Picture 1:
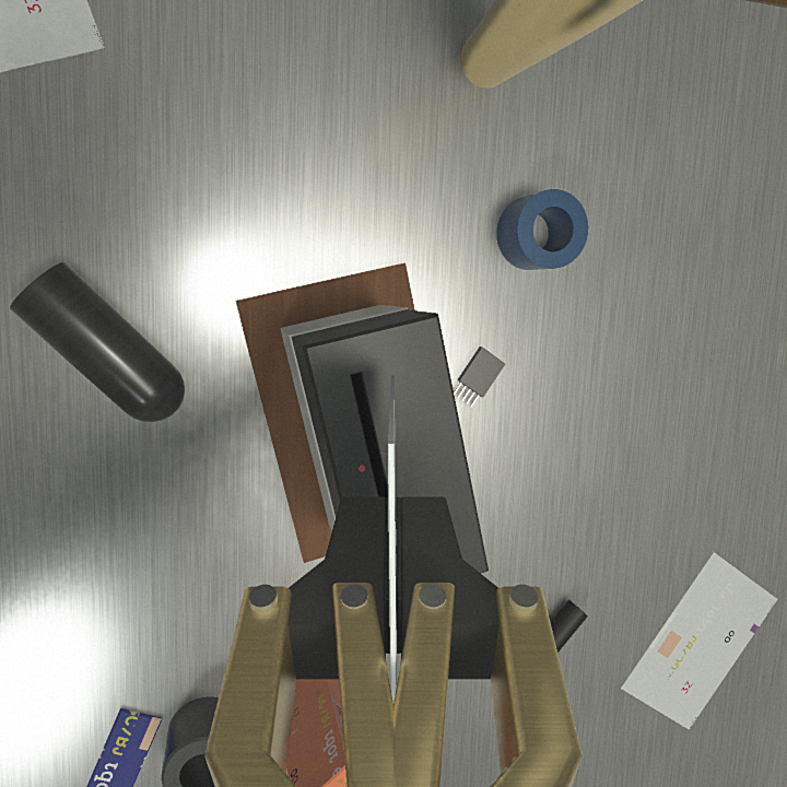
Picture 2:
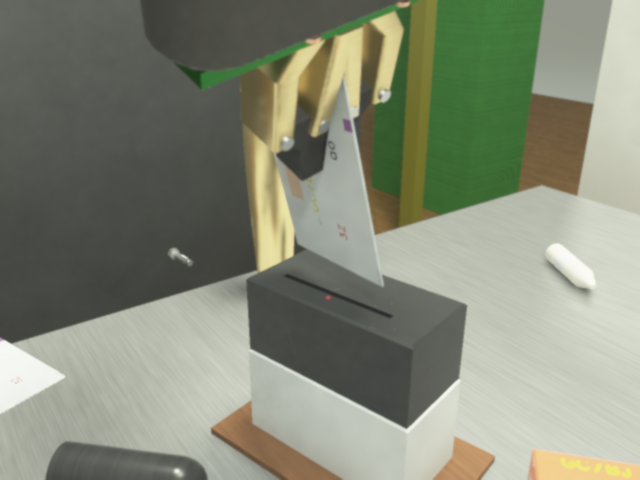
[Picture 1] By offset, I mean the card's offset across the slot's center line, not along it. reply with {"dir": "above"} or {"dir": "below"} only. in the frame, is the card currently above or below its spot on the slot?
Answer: {"dir": "above"}
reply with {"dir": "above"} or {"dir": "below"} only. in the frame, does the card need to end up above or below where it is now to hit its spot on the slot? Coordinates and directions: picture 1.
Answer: {"dir": "below"}
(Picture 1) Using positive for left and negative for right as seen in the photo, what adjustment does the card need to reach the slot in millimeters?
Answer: +2.1 mm
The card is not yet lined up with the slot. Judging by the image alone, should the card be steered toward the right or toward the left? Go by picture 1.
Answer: Toward the left
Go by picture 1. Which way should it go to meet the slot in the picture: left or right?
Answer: Left
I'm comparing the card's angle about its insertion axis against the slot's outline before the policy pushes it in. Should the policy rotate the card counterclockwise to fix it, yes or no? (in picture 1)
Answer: Yes.
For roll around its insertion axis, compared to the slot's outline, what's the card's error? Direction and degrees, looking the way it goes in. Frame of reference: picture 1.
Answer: Clockwise 12°
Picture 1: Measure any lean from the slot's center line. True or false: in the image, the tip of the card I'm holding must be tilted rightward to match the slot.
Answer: False
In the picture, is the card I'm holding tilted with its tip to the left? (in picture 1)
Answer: No
